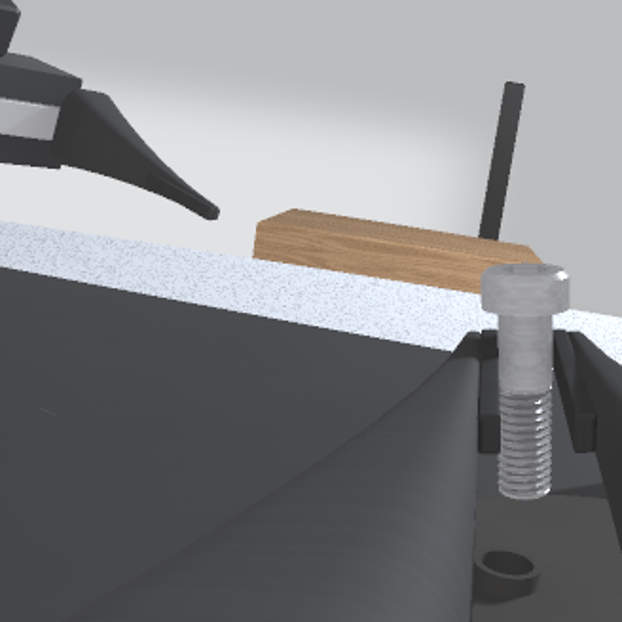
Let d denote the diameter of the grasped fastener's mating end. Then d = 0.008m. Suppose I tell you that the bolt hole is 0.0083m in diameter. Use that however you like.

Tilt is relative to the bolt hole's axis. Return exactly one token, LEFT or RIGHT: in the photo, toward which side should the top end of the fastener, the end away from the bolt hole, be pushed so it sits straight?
RIGHT

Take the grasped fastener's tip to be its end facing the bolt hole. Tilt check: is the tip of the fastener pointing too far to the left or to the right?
right

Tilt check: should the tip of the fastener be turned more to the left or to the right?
left

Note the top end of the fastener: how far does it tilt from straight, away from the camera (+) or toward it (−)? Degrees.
-3°

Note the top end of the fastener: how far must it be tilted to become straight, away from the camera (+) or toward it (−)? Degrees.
3°
